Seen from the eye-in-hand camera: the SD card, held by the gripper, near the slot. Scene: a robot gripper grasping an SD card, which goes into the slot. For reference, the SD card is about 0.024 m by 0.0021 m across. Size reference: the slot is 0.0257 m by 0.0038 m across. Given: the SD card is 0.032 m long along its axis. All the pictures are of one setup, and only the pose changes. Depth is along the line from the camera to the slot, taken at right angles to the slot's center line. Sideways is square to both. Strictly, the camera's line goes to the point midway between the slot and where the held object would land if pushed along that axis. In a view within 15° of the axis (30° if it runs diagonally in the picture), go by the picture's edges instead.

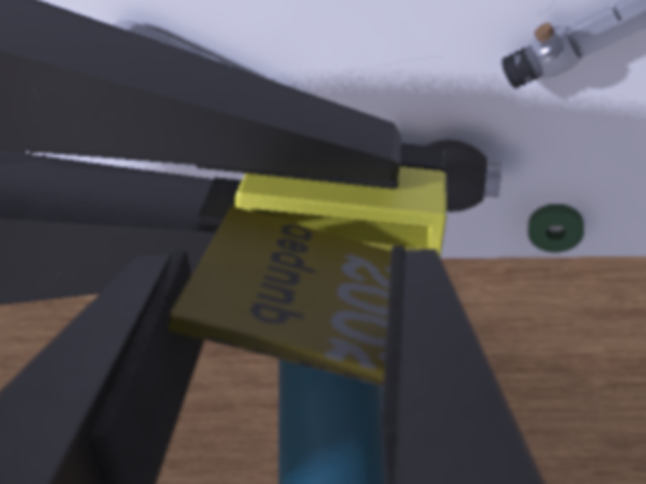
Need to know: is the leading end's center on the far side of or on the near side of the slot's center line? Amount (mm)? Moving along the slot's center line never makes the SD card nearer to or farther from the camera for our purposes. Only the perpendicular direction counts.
near side, 0.5 mm
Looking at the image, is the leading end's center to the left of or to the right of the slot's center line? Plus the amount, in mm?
left, 3.3 mm
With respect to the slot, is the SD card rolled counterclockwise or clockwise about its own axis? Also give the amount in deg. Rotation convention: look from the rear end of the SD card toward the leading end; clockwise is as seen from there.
clockwise, 11°

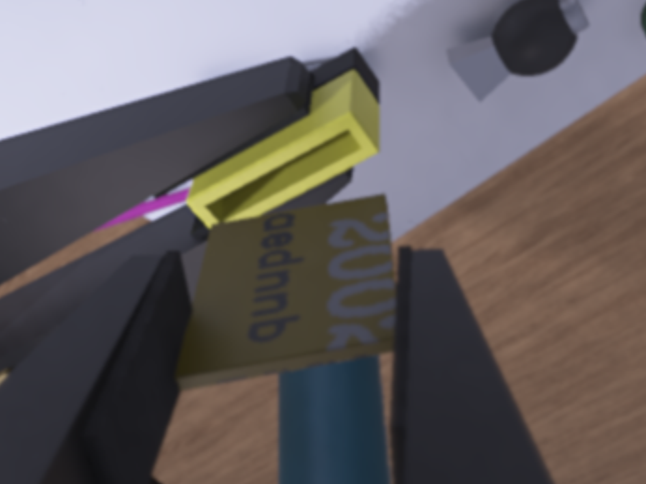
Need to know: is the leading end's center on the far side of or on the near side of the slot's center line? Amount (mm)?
near side, 1.9 mm
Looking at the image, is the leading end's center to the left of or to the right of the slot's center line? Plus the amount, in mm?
right, 3.3 mm
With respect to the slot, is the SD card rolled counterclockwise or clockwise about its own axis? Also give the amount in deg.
clockwise, 21°

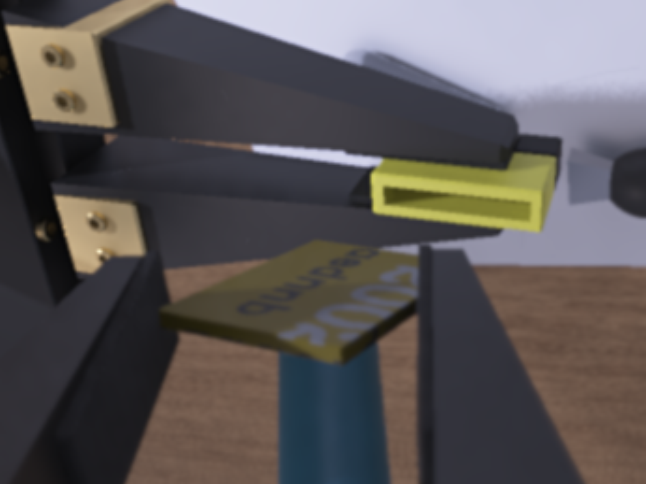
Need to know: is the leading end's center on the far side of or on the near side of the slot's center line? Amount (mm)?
near side, 4.4 mm
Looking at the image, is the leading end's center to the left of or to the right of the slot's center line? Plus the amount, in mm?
left, 4.8 mm
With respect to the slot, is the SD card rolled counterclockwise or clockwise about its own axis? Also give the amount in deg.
counterclockwise, 4°

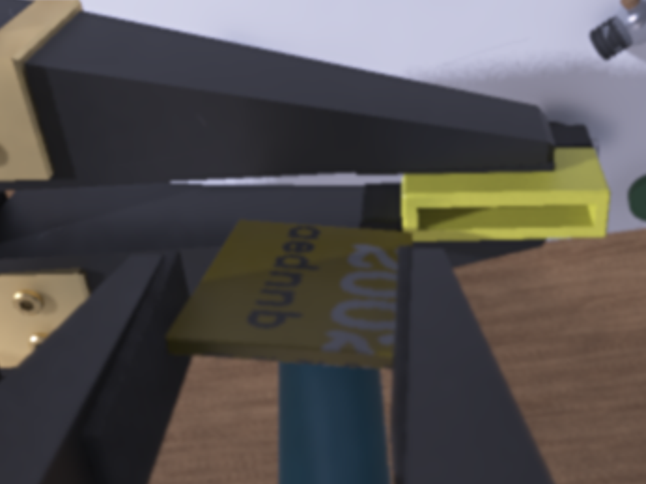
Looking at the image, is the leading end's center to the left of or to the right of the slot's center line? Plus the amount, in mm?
left, 25.4 mm
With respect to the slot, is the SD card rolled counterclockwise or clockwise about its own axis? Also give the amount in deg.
clockwise, 5°

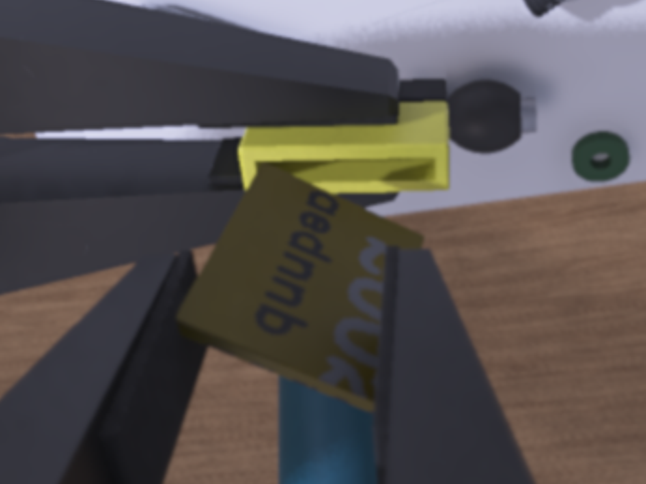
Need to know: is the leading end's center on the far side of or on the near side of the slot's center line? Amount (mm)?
far side, 0.7 mm
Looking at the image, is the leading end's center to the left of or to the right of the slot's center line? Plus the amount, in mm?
right, 0.2 mm
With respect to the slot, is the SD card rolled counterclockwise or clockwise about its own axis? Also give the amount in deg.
clockwise, 26°

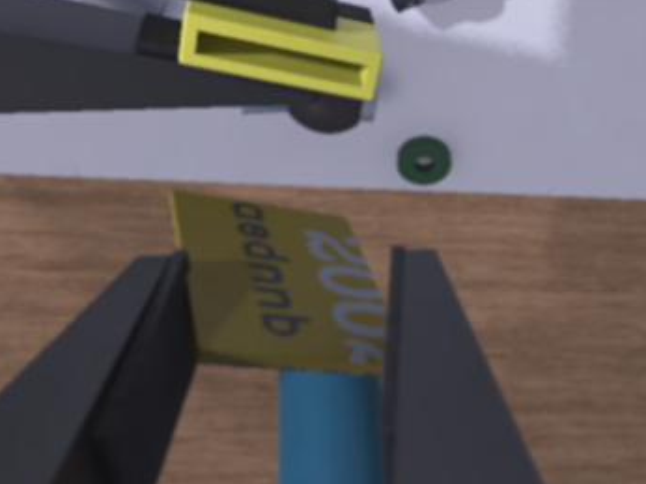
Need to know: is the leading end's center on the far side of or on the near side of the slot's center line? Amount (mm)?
far side, 11.6 mm
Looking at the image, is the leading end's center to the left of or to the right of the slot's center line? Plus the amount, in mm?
left, 3.0 mm
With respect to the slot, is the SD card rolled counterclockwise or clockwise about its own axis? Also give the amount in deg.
clockwise, 6°
